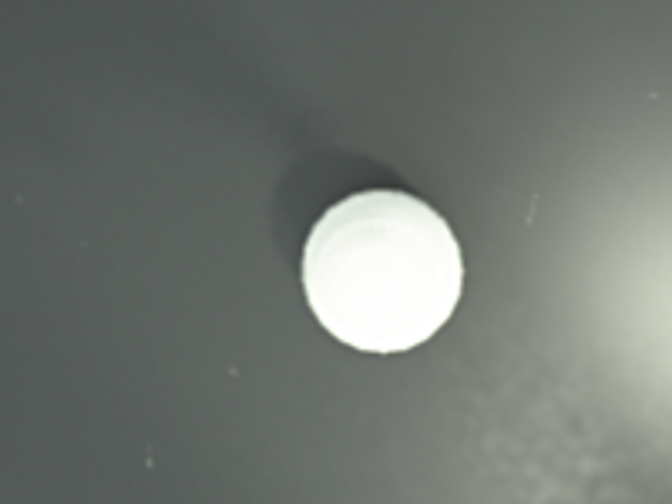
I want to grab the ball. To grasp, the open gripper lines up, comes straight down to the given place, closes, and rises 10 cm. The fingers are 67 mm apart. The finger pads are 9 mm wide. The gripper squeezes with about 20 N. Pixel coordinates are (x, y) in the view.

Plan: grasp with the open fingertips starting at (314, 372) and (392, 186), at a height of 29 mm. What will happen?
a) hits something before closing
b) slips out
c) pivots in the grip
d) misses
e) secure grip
e
